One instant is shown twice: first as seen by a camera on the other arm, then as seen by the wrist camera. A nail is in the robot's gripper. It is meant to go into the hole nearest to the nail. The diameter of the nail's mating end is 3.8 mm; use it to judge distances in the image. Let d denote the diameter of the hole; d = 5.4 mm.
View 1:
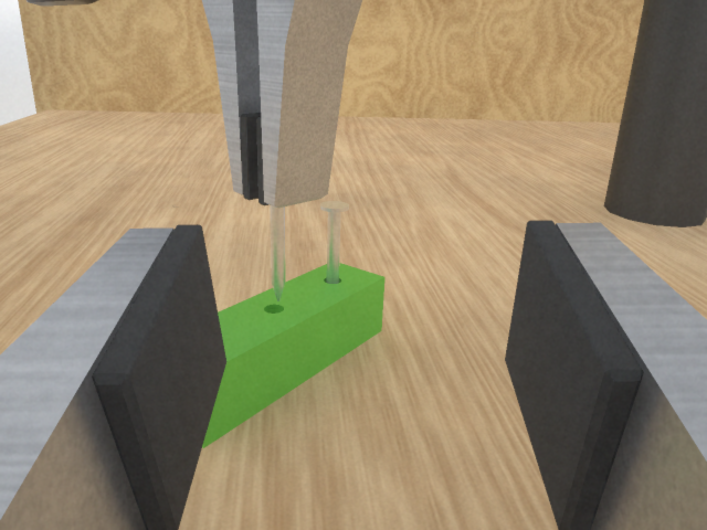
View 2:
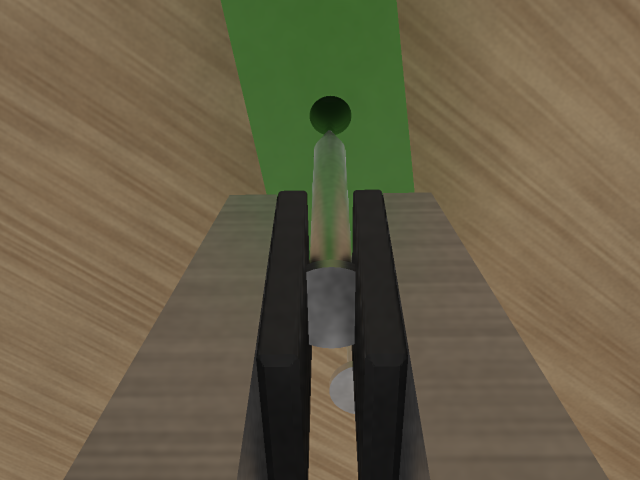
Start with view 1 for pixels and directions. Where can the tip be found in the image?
[278, 301]
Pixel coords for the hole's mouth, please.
[274, 308]
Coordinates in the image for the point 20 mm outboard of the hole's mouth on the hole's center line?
[272, 238]
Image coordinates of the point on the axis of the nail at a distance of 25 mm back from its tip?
[277, 211]
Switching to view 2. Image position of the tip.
[329, 132]
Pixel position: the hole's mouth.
[330, 116]
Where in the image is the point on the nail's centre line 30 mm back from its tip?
[330, 268]
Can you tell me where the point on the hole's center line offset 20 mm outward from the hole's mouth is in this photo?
[331, 189]
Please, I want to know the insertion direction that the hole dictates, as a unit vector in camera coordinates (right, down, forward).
[0.01, -0.54, 0.84]
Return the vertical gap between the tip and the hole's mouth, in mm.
1.9 mm
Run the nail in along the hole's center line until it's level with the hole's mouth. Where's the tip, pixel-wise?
[329, 126]
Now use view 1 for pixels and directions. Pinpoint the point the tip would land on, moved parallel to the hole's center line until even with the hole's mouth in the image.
[278, 307]
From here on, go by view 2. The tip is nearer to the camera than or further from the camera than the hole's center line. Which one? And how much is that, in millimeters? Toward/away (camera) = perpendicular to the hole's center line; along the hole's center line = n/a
further, 1.5 mm
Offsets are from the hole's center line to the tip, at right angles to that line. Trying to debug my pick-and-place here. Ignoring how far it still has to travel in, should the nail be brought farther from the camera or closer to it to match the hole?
Closer
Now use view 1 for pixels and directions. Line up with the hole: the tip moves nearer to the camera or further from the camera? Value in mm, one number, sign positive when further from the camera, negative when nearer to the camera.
-0.8
